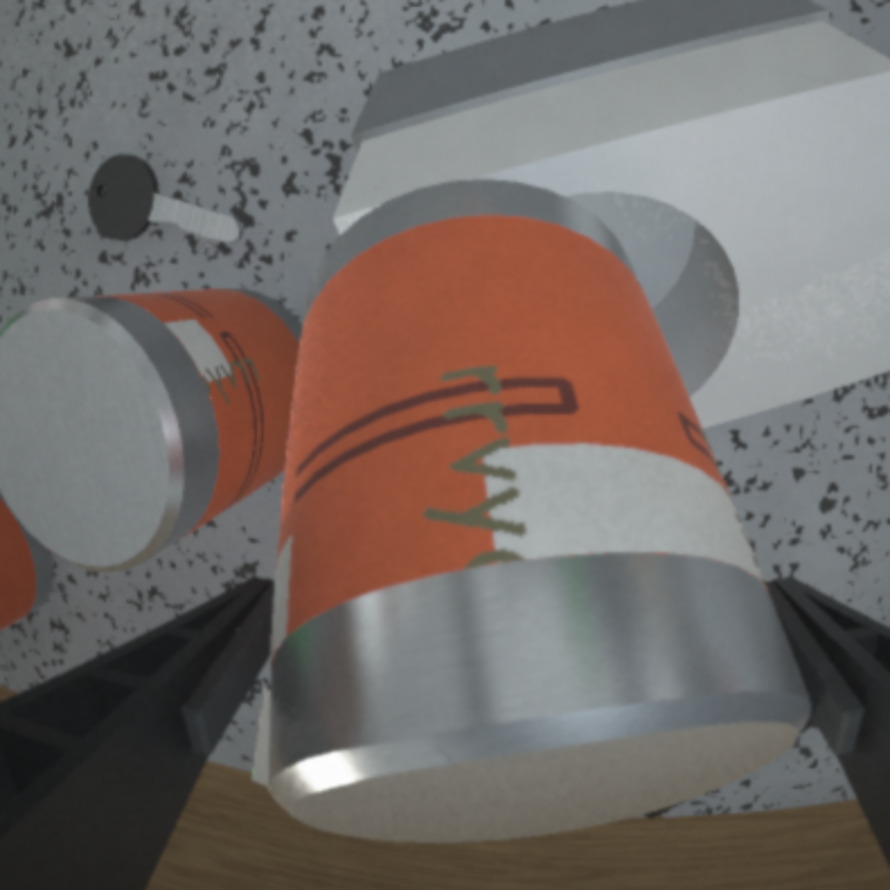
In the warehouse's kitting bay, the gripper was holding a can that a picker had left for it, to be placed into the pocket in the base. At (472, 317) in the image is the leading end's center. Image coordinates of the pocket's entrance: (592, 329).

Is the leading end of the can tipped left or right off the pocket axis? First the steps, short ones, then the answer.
Leading end at (472, 317)
50 mm back along its center line: (513, 588)
If it were straight, that would be at (472, 571)
The difference has a component of 34.7 px right
At about 8.59 px/mm, that's 34.7 / 8.59 = 4.0 mm
Its back end leans asin(4.0 / 50) = 5° that way, so its leading end points left
Answer: left

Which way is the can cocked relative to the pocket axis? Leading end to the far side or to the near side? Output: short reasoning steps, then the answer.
If it were straight, the can would be seen about 36° from end-on
It's seen about 41° from end-on
Its back end leans 41 - 36 = 5° to the far side, so its leading end points to the near side
Answer: near side

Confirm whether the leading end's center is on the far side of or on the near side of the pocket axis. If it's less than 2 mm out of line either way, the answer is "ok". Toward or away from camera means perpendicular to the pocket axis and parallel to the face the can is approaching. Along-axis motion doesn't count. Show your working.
Leading end at (472, 317), pocket at (592, 329)
Gap along the axis ≈ 9.4 mm
Pushed straight in, it lands at (472, 286)
Its miss has a component of 57.1 px to the near side
Scale that way ≈ 4.48 px/mm
Offset = 57.1 / 4.48 = 12.7 mm
Answer: near side

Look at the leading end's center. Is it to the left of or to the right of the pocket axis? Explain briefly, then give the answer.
Leading end at (472, 317), pocket at (592, 329)
Gap along the axis ≈ 9.4 mm
Pushed straight in, it lands at (472, 286)
Its miss has a component of 114.3 px left
Scale that way ≈ 5.51 px/mm
Offset = 114.3 / 5.51 = 20.7 mm
Answer: left
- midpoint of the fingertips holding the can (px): (522, 612)
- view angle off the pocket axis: 38°
